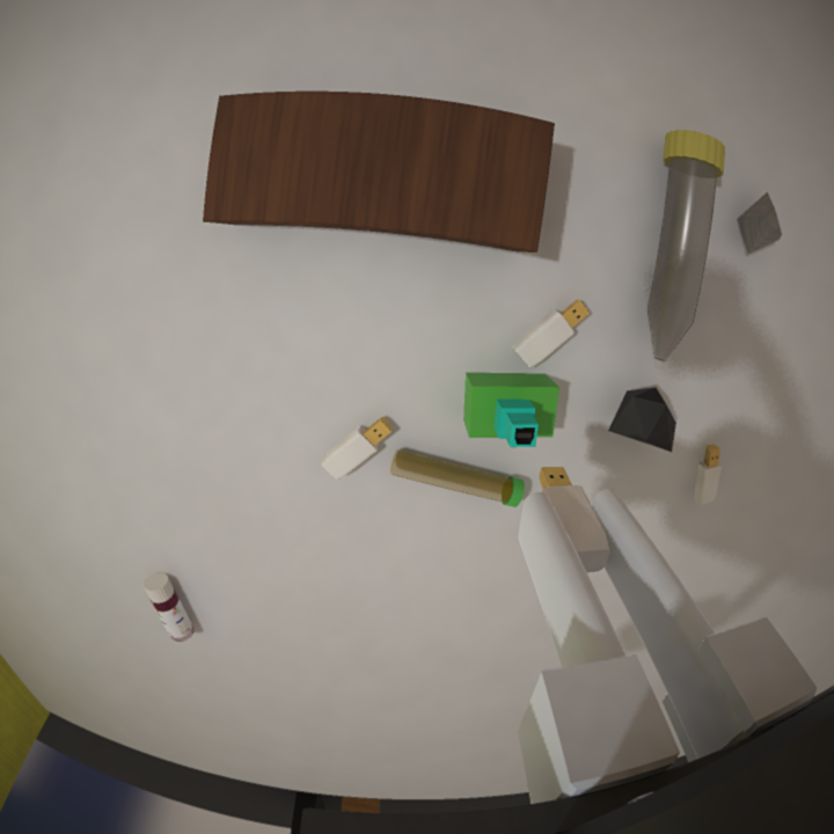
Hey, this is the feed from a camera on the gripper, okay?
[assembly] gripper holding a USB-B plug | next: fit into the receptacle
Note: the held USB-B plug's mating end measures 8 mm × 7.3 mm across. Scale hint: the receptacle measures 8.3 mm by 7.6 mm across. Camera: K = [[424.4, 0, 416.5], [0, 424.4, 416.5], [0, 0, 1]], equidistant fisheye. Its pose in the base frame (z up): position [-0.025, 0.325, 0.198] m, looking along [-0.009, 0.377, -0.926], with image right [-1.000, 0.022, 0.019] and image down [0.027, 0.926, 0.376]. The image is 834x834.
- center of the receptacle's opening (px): [524, 436]
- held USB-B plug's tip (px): [550, 475]
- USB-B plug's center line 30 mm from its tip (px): [576, 537]
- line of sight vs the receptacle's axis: 29°
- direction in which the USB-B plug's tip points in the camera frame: [-0.01, -0.49, 0.87]
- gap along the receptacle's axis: 31.7 mm
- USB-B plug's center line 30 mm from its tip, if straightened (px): [579, 527]
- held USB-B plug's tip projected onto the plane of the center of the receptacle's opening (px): [527, 436]
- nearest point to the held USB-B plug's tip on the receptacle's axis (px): [547, 475]
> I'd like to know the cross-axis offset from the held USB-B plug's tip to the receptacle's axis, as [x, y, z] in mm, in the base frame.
[1.1, 0.0, 0.0]
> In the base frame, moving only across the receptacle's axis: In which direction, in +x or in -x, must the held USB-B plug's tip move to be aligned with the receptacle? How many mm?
+x, 1.1 mm
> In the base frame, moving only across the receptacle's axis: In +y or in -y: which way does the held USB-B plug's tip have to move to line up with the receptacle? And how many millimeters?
0.0 mm
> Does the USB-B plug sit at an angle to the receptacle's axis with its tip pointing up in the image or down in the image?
up
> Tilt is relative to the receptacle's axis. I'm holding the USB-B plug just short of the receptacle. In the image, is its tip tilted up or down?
Up
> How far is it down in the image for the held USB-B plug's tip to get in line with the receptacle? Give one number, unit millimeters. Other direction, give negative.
0.0
